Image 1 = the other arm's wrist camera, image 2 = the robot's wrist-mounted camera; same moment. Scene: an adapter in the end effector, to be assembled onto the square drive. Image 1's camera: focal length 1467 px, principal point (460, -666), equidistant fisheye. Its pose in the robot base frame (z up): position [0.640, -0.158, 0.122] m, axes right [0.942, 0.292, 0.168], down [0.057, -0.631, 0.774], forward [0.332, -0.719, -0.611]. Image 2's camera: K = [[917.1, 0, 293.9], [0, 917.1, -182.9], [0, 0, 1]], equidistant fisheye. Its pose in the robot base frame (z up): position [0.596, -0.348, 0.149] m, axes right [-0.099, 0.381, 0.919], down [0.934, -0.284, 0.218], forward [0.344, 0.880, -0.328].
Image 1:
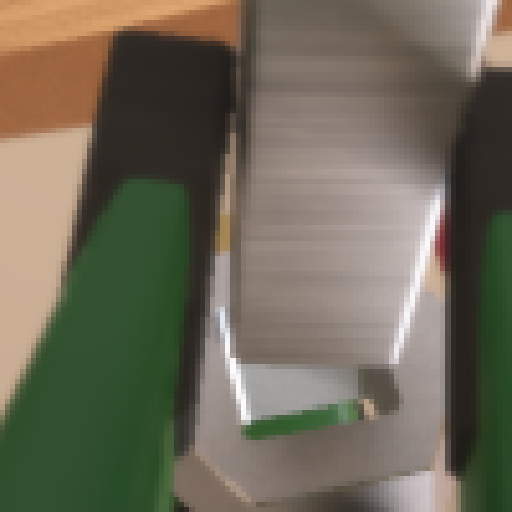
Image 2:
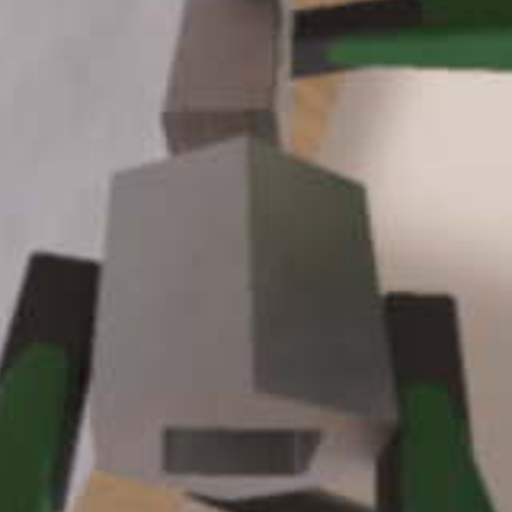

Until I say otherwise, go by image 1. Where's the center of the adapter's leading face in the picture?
(305, 360)
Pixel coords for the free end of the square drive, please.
(312, 293)
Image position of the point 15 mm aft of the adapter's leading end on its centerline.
(315, 425)
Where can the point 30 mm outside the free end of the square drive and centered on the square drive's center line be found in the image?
(295, 413)
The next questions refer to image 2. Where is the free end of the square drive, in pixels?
(224, 151)
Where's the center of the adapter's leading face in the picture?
(234, 219)
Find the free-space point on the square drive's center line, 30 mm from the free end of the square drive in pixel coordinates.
(197, 382)
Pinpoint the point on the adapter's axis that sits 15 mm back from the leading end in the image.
(236, 347)
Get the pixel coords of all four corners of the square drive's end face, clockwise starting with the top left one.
(158, 111), (275, 108), (286, 187), (177, 189)
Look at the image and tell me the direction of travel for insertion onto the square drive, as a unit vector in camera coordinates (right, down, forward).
[0.02, -0.42, 0.91]
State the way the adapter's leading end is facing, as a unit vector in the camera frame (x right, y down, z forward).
[-0.05, -0.51, 0.86]
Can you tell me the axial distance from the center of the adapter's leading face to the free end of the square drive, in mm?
10.3
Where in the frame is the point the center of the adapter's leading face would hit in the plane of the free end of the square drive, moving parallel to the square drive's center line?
(241, 150)
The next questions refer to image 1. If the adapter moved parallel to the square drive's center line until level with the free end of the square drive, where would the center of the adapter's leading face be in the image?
(312, 314)
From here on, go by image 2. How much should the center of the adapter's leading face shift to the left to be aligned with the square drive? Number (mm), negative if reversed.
+1.9
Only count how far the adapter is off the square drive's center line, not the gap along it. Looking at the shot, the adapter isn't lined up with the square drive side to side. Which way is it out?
Right
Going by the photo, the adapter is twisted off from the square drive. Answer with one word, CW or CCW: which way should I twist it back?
CCW
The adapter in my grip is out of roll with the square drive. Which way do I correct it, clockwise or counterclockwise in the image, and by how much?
Counterclockwise, by 12°.
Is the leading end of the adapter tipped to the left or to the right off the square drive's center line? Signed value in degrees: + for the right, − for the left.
-5
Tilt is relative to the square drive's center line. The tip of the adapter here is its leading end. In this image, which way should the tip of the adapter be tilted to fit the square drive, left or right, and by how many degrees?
Right, 5 degrees
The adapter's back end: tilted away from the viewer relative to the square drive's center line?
Yes
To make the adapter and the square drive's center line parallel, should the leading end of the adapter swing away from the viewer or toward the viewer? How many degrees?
5° away
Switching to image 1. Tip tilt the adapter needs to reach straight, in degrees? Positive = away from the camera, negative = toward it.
-3°
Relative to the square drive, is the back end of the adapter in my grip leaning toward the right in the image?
Yes
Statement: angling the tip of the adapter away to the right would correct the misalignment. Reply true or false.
true
